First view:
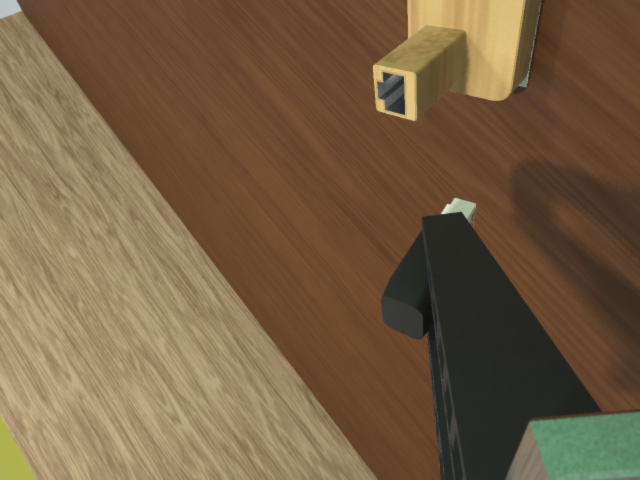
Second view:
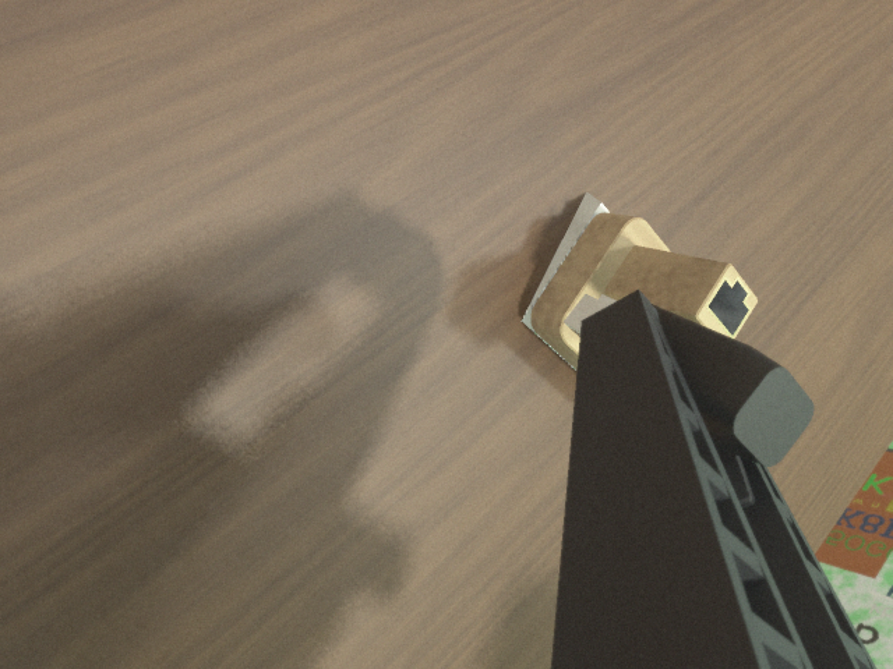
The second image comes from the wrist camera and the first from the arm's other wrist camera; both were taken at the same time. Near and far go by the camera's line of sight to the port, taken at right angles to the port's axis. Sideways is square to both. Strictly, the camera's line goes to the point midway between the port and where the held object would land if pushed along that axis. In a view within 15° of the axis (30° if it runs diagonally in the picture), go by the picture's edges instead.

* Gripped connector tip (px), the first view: (464, 214)
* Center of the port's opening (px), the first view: (394, 93)
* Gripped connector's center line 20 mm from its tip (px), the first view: (437, 258)
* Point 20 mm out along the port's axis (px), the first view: (352, 129)
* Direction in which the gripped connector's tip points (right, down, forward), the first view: [0.54, -0.66, 0.51]
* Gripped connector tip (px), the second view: (590, 324)
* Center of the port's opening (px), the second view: (728, 308)
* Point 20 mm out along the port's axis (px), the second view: (812, 329)
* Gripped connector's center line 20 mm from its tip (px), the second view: (663, 361)
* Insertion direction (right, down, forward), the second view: [-0.53, -0.23, 0.82]
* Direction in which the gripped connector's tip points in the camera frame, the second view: [-0.46, -0.32, 0.83]
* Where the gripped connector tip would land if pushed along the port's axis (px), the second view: (581, 321)
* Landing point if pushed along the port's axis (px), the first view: (468, 209)

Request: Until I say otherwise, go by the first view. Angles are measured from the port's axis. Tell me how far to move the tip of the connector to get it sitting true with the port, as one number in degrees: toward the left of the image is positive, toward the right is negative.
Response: -6°

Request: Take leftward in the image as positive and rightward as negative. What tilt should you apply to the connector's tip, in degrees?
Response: -6°

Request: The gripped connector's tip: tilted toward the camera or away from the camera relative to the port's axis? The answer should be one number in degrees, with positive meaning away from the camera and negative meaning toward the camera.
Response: +3

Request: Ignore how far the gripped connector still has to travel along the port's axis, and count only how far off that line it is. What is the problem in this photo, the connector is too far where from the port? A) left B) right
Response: B

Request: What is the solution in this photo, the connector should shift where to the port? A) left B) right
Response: A

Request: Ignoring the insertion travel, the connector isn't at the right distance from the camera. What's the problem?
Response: It's too far from the camera.

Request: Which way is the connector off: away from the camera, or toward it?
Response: away

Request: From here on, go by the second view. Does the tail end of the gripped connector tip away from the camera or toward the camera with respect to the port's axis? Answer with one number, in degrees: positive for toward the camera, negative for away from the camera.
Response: +3

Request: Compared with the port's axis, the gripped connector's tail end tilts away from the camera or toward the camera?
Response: Toward
